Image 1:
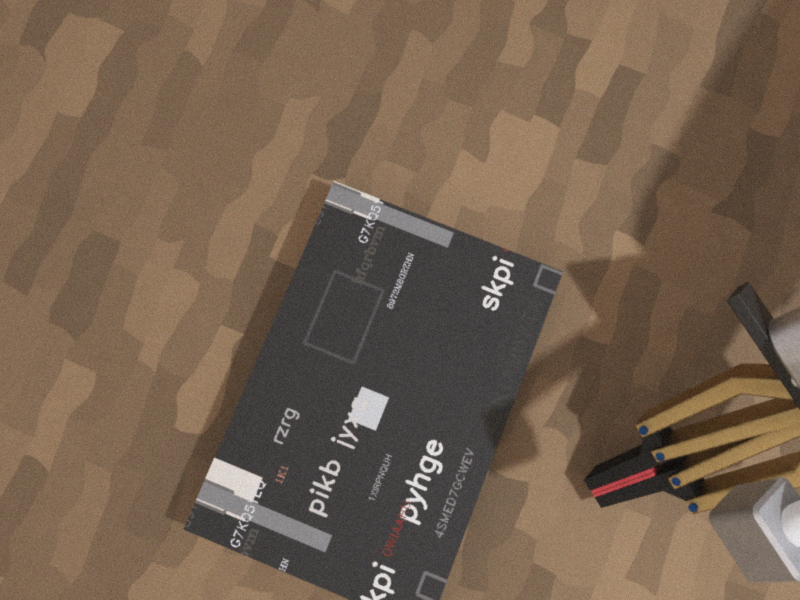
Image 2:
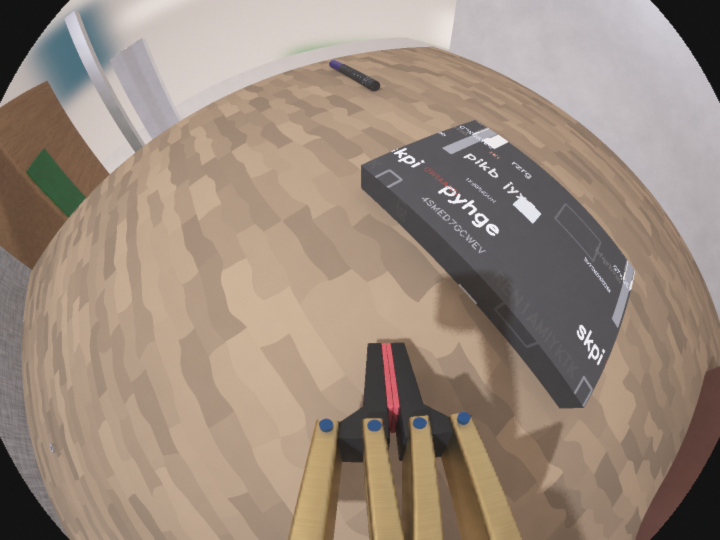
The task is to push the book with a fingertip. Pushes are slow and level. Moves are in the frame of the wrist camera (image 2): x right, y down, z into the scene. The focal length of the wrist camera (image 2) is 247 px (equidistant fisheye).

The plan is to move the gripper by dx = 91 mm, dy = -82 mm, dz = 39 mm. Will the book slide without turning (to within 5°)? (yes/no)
no

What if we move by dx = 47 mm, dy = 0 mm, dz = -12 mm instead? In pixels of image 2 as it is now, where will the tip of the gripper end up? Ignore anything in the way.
(482, 359)

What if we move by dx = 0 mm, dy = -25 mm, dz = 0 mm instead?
(386, 307)
